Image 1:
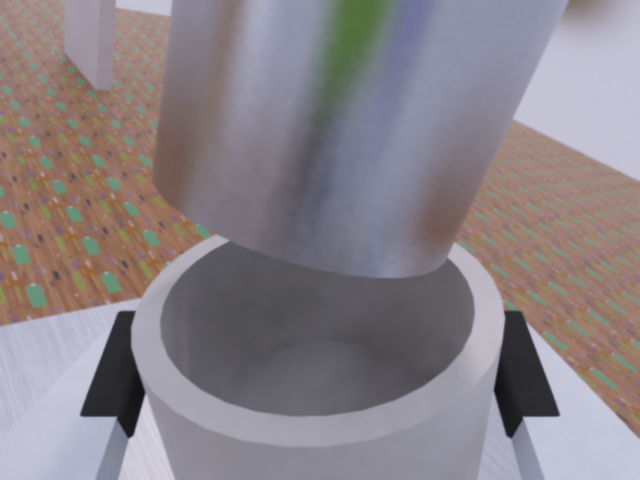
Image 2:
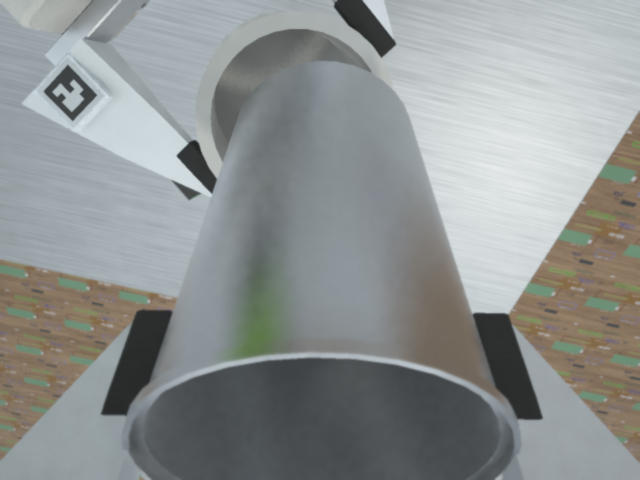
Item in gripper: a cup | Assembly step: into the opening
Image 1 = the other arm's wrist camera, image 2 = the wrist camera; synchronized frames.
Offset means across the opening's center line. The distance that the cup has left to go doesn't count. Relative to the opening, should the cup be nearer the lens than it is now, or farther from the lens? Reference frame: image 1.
Nearer
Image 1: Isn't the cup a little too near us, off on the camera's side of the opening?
No
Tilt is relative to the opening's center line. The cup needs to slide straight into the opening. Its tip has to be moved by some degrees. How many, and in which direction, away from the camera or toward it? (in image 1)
7 degrees, away from the camera.
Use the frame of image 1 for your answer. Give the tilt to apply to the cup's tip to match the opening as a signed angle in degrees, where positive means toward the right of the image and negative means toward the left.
+20°
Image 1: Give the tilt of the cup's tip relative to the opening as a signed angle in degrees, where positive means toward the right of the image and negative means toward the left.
-20°
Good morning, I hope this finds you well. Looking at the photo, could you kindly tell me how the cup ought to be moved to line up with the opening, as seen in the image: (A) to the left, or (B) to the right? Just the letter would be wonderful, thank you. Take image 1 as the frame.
B
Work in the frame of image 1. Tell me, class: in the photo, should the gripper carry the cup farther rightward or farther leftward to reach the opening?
It should carry it farther rightward.
